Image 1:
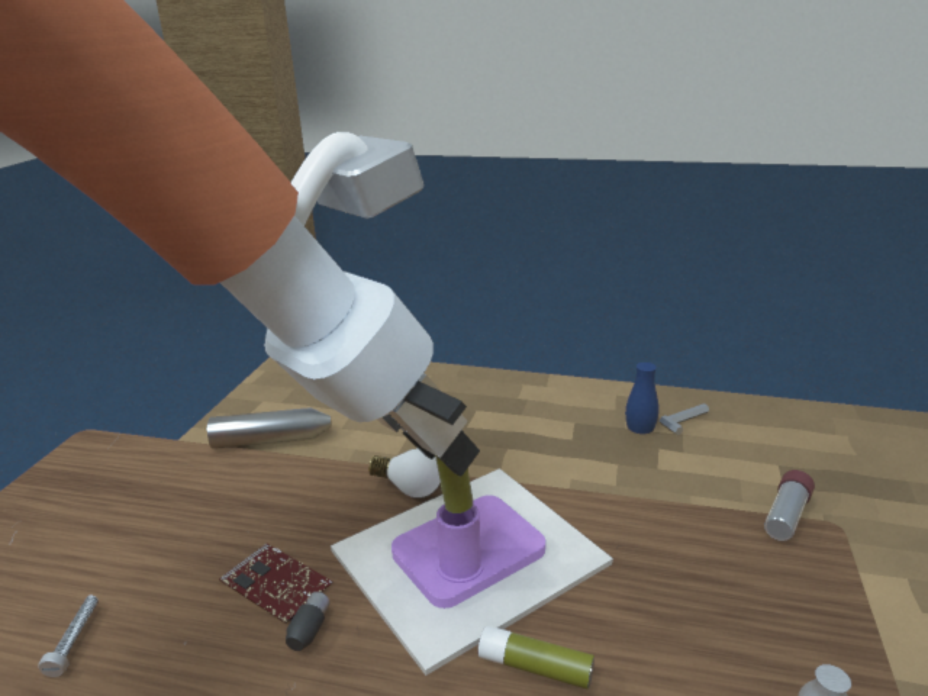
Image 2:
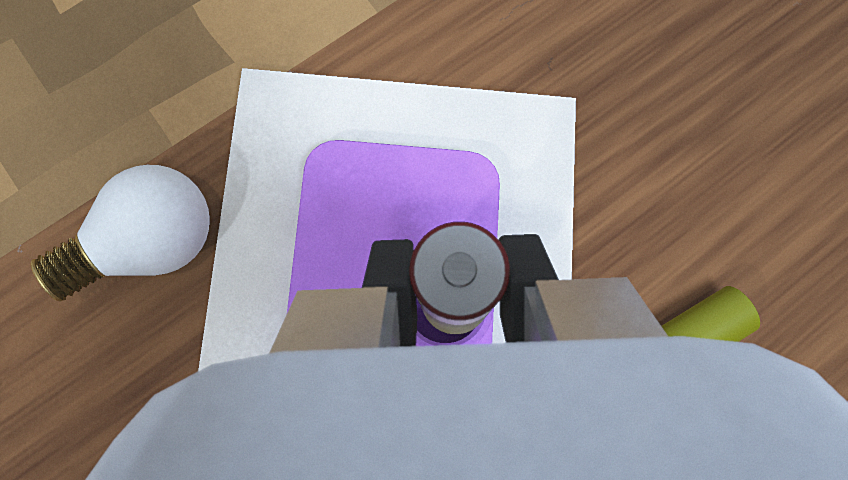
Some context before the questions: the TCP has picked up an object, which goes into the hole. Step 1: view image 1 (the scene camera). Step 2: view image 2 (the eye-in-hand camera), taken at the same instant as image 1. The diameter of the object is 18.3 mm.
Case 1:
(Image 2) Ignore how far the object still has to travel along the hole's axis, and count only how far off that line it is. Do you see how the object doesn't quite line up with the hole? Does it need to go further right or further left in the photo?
It needs to go further left.

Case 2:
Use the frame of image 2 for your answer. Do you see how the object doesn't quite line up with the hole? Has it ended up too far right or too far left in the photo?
It's ended up too far right.

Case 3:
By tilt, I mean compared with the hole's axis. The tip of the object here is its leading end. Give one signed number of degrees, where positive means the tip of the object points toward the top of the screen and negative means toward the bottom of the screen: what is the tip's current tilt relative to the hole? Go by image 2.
4

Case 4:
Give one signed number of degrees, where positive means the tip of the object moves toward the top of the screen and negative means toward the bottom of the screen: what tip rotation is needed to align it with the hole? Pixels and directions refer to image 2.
-4

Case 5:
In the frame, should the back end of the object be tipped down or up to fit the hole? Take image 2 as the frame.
up

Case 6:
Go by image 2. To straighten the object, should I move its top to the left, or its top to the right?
Top to the right

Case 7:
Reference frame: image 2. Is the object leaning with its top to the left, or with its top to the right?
Top to the left

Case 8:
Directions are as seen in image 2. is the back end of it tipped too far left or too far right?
left
